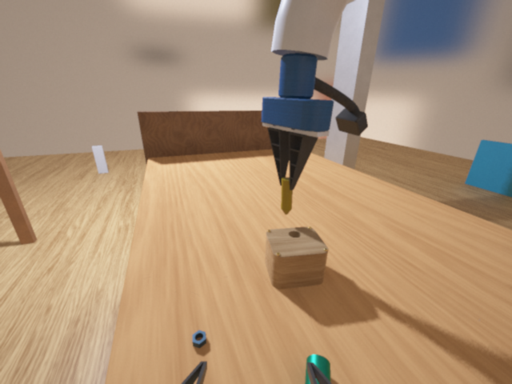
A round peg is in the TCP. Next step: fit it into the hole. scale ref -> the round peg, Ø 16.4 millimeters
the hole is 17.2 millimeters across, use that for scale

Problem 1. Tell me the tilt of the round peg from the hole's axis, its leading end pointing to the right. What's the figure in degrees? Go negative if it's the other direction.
1.7

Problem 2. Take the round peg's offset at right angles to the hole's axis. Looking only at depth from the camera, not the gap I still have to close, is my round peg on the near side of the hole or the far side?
It's on the far side.

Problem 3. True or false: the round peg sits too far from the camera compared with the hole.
True

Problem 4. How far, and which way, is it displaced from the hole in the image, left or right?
14.3 mm left

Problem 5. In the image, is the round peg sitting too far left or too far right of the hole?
Left

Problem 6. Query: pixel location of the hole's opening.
(294, 234)

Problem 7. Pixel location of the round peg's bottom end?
(286, 214)

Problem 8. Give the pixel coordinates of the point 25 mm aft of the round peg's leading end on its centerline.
(286, 199)

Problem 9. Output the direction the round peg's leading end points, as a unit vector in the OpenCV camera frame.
[0.02, 0.93, 0.37]

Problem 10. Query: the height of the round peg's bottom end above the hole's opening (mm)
12.2

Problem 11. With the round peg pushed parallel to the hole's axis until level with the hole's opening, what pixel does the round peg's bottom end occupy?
(285, 221)

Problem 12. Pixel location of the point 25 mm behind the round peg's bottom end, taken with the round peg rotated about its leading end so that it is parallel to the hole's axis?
(287, 199)
